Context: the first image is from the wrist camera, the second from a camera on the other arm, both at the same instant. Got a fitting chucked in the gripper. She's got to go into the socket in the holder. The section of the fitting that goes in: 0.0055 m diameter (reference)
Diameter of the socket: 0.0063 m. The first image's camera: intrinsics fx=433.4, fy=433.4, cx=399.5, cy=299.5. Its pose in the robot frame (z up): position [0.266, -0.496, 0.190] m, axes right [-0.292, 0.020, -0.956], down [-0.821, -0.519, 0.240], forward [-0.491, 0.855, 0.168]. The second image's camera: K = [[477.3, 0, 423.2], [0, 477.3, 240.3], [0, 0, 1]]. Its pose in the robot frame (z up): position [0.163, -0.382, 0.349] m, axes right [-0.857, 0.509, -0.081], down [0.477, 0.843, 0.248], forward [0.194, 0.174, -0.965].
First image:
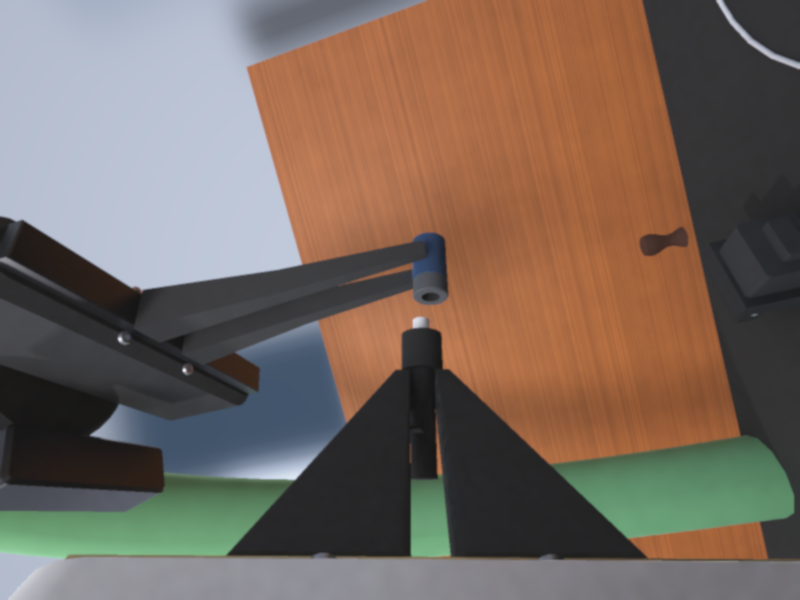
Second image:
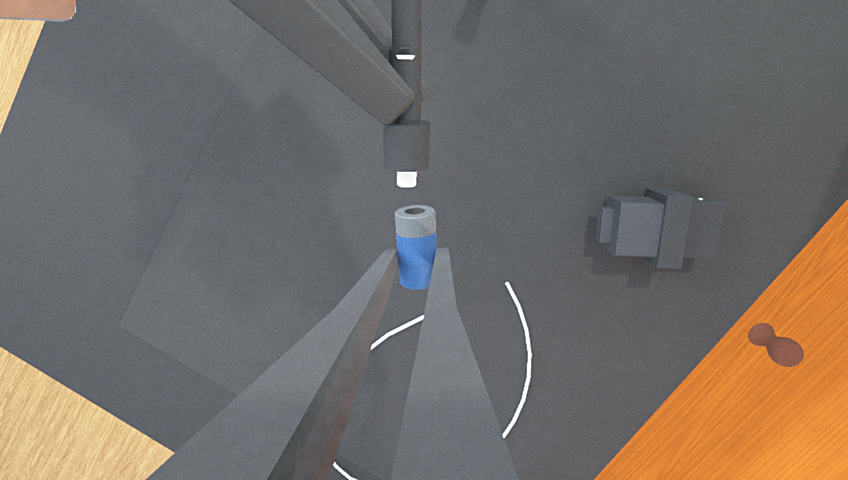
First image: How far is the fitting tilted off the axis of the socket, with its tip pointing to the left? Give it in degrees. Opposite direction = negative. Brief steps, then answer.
Tip at (421, 319)
50 mm back along its center line: (424, 478)
If it were straight, that would be at (424, 477)
The difference has a component of 0.3 px to the left
At about 3.5 px/mm, that's 0.3 / 3.5 = 0.1 mm
Its rear end leans asin(0.1 / 50) = 0° that way
=> 0

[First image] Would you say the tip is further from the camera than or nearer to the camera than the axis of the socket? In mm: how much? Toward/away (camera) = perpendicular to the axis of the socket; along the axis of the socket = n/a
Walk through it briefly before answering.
The first image: tip at (421, 319), socket at (430, 297)
The second image: tip at (406, 184), socket at (414, 210)
Let g be the gap along the axis, d the offset away from the first image's camera, and s the offset to the right in the first image
s ≈ -3.5 mm
In the first image it looks 7.6 mm out along the axis: 0.87 g + 0.5 d + 0.01 s = 7.6
In the second image it looks -1.9 mm across the axis (right is positive): 0.95 d + 0.31 s = -1.9
Solving: g = 9.3 mm, d = -0.9 mm
=> 0.9 mm nearer

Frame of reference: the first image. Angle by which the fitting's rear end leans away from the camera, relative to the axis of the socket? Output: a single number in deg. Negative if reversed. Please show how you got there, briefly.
If it were straight, the fitting would be seen about 63° from end-on
It's seen about 67° from end-on
Its rear end leans 67 - 63 = 4° further from the camera, so its tip points nearer to the camera
=> 4

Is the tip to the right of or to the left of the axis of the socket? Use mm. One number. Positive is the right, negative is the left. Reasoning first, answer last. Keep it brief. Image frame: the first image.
Tip at (421, 319), socket at (430, 297)
Gap along the axis ≈ 9.3 mm
Pushed straight in, it lands at (420, 296)
Its miss has a component of 10.0 px to the left
Scale that way ≈ 2.86 px/mm
Offset = 10.0 / 2.86 = 3.5 mm
=> -3.5
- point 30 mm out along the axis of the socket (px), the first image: (433, 379)
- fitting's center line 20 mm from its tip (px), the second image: (406, 115)
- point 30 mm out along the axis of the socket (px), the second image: (408, 110)
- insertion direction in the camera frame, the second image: [0.05, 0.93, 0.37]
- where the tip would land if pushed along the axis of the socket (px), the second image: (408, 214)

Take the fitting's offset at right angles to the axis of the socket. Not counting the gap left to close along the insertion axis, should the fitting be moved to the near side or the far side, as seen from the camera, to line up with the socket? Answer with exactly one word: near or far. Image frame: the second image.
far
